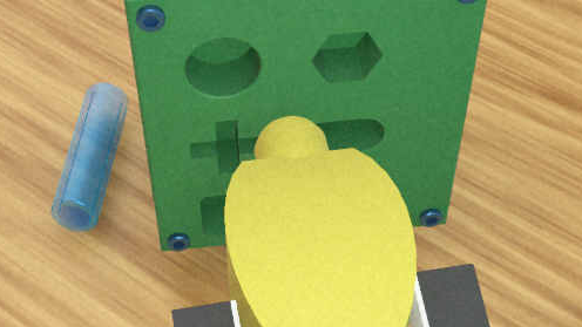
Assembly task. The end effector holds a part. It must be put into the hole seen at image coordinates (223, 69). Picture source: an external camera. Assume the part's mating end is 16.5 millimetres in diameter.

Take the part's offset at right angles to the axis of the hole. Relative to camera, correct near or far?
Far
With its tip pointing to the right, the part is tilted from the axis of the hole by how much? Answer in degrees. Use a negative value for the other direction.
-2
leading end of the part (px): x=288, y=137
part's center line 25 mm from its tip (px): x=307, y=220
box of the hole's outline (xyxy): [185, 39, 260, 97]
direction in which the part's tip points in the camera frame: [-0.14, -0.80, 0.59]
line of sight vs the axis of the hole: 42°
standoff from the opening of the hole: 29.3 mm
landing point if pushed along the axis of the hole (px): x=273, y=51
